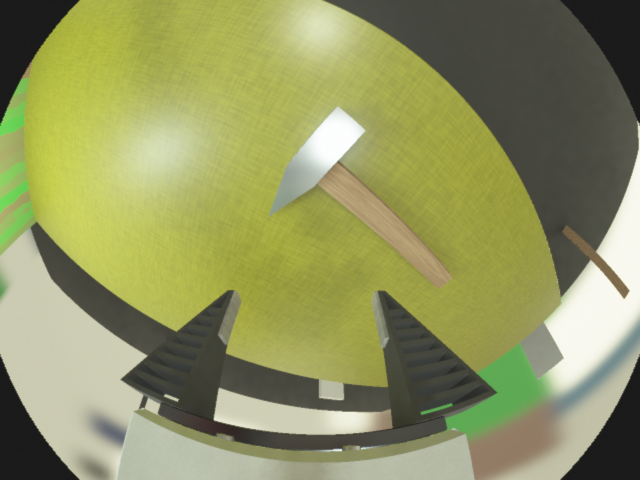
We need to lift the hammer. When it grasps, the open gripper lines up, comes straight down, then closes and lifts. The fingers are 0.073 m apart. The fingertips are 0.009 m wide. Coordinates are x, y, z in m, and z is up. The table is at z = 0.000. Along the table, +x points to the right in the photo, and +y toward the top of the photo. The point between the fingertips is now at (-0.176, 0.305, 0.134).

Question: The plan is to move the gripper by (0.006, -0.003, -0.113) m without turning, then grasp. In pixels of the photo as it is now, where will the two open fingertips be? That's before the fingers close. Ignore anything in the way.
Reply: (280, 211) and (354, 210)

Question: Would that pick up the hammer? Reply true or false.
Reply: false

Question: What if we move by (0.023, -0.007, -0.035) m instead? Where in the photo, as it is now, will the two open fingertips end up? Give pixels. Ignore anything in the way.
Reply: (288, 266) and (393, 264)

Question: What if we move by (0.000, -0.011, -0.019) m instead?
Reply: (251, 285) and (364, 285)

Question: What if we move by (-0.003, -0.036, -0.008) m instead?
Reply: (251, 321) and (356, 323)

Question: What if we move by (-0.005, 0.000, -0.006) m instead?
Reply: (234, 288) and (361, 289)
